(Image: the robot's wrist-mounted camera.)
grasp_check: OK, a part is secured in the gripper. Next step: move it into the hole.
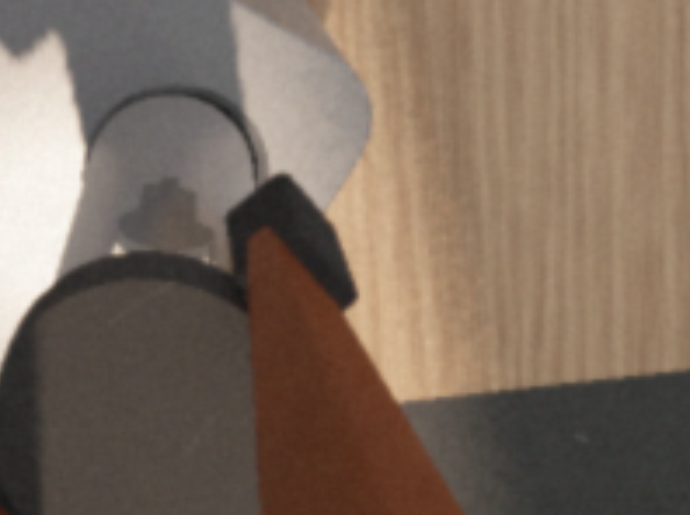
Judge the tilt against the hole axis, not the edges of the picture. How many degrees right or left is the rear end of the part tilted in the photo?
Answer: 4° left.
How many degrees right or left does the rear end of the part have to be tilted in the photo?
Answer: 4° right.
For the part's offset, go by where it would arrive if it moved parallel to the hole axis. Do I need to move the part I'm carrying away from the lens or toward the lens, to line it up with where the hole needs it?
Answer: I need to move it away from the lens.
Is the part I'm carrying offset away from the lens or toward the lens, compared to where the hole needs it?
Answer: It's offset toward the lens.
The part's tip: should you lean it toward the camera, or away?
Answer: toward
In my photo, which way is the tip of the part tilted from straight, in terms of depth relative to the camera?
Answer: Away from the camera
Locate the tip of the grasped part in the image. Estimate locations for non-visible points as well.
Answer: [170, 173]
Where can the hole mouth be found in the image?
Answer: [175, 175]
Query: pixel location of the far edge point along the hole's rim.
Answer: [191, 252]
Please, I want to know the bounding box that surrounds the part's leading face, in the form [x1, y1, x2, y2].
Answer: [97, 102, 243, 244]
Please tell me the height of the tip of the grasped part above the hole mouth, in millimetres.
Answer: 2.3 mm
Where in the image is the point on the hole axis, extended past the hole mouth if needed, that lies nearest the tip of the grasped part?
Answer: [176, 180]
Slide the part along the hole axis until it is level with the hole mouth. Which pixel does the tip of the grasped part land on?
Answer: [169, 169]
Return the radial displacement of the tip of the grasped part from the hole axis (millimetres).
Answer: 1.4 mm
